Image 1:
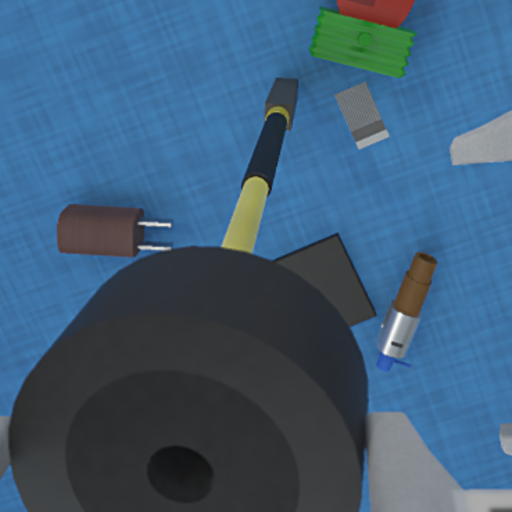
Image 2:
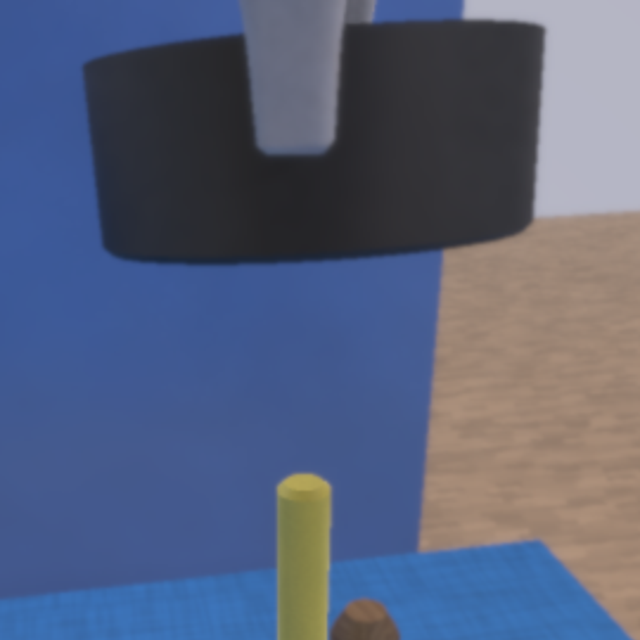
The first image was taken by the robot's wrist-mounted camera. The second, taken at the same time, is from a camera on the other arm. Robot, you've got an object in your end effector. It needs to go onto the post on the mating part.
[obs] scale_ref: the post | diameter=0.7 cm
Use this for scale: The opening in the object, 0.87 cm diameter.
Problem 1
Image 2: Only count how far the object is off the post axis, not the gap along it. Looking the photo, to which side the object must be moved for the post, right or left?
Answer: Left
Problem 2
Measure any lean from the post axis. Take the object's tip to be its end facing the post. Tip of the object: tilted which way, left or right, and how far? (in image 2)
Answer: 2° to the right
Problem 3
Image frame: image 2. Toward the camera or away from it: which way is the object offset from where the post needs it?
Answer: Toward
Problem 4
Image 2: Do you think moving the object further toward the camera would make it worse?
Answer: Yes
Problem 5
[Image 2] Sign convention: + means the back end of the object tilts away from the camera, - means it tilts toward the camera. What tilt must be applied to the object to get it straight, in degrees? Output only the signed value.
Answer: -7
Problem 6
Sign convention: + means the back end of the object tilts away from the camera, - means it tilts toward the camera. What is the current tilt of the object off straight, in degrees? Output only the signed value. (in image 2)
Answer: +7
